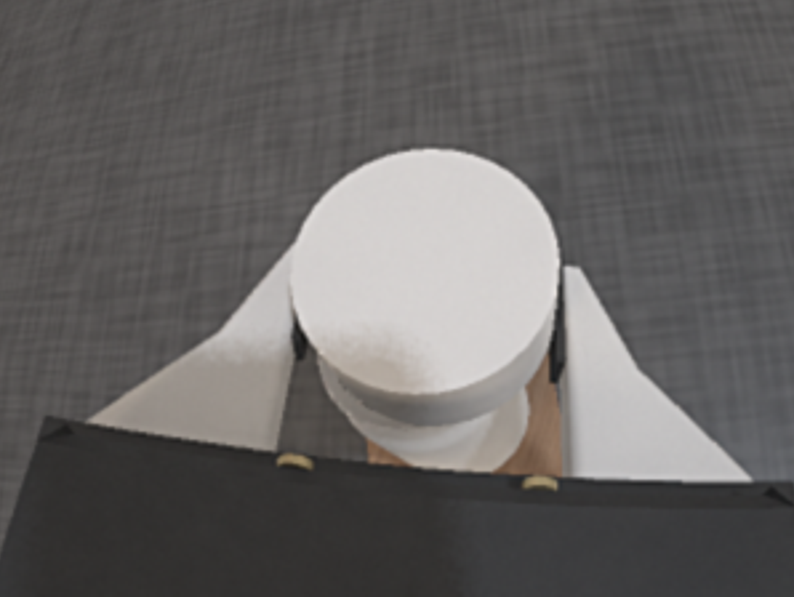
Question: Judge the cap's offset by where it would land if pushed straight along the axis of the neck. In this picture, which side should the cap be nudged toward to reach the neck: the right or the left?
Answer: It should be nudged toward the left.
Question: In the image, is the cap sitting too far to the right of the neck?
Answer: Yes
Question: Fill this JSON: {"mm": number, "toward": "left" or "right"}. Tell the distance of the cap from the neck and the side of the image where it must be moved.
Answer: {"mm": 12.6, "toward": "left"}
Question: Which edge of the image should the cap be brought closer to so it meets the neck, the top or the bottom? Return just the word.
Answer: top
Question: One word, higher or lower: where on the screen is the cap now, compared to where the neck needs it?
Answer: lower
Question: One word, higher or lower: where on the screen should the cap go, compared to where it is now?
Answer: higher
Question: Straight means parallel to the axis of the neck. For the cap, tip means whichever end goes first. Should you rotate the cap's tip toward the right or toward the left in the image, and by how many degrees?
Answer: Toward the right, 6°
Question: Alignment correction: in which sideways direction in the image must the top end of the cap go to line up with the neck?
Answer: Left
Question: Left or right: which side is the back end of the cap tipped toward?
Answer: Right
